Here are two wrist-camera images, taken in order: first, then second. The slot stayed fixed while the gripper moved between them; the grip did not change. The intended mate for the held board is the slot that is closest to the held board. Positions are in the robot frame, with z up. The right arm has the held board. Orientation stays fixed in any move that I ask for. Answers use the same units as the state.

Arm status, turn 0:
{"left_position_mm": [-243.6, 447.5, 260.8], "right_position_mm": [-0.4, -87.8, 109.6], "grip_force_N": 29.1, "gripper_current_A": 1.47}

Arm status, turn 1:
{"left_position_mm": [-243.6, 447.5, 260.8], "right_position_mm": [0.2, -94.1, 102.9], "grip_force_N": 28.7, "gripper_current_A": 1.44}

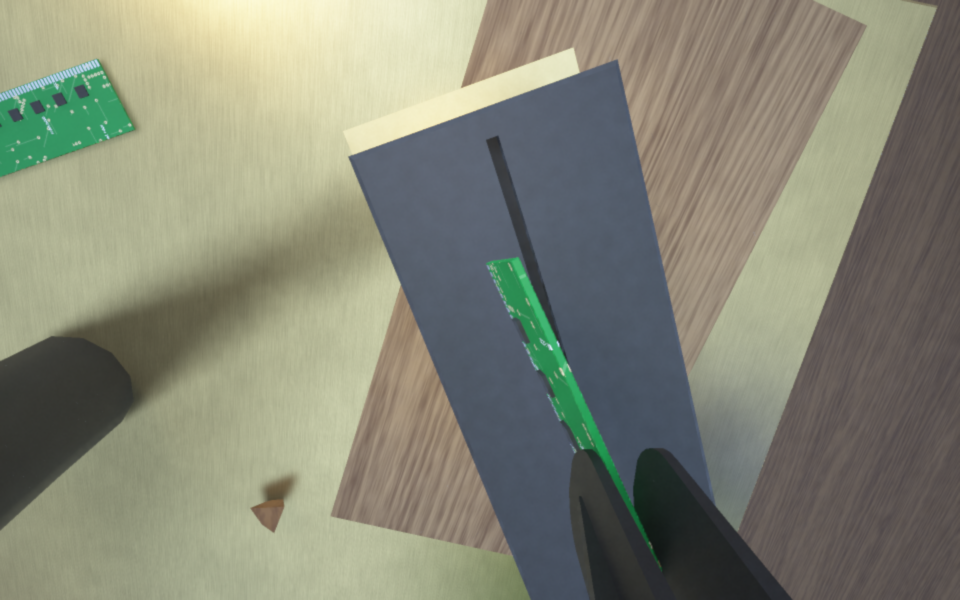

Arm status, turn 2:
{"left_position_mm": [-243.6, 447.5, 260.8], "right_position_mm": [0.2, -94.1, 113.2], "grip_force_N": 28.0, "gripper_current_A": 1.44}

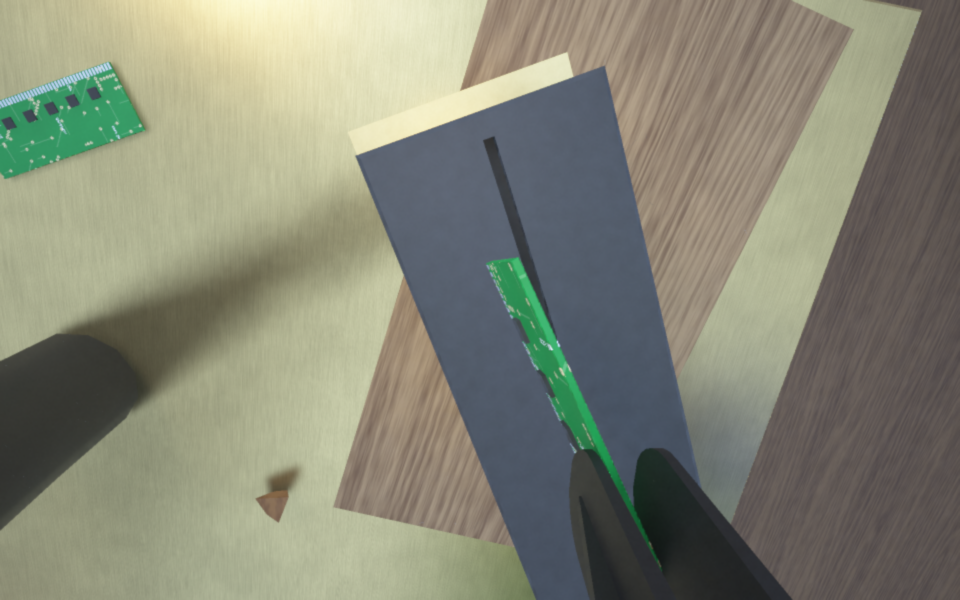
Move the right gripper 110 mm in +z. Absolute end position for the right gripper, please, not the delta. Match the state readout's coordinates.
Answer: [0.2, -94.1, 223.2]
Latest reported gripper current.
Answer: 1.44 A
